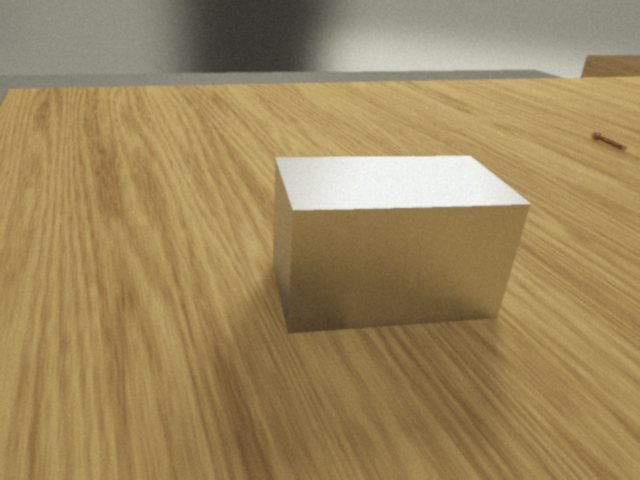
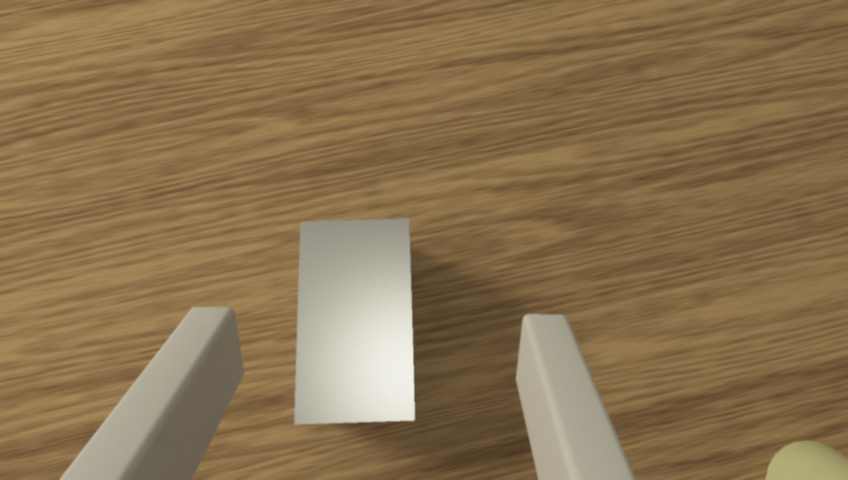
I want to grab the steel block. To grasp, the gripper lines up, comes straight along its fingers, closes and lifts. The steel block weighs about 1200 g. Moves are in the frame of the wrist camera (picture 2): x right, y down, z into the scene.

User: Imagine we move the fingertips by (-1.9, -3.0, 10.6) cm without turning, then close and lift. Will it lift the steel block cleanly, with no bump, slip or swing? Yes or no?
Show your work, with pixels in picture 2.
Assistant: Open fingertips: (282, 224) and (430, 227)
Their height above the table: 2.9 cm
Way in: clear.
The fingers overlap it by 3.0 cm from their tips.
Width at the pads: 4.4 cm
Once gripped, the pads press on it head-on.
Weight: about 1200 g
Center of mass: (361, 322)
That's more twist than the pads can resist.
Answer: No

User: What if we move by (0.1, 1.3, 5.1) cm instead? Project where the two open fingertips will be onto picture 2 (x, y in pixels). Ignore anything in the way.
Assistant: (298, 350) and (493, 354)

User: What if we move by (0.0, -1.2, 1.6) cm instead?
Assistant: (262, 281) and (507, 287)
